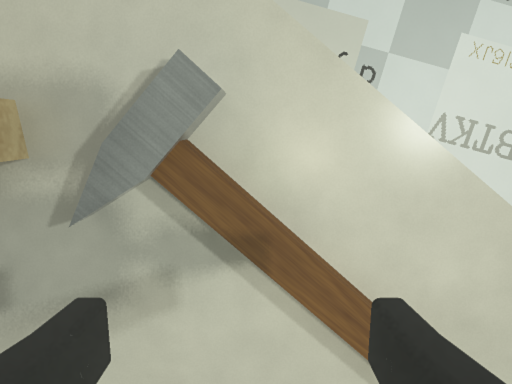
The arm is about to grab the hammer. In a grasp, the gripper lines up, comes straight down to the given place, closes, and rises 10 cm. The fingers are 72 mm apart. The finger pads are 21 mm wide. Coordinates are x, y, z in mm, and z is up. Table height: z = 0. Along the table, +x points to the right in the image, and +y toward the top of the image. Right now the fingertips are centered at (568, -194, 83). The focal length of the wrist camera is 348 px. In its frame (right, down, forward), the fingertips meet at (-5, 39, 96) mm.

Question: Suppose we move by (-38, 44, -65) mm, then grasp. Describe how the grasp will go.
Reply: It's held firmly, and lifts cleanly.

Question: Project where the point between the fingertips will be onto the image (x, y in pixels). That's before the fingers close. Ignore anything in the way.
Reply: (159, 155)

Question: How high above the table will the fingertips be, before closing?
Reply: 18 mm

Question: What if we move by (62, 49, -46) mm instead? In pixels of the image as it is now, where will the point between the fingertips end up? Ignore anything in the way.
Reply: (407, 145)

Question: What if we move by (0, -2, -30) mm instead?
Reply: (243, 289)

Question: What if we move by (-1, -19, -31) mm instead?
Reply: (241, 332)
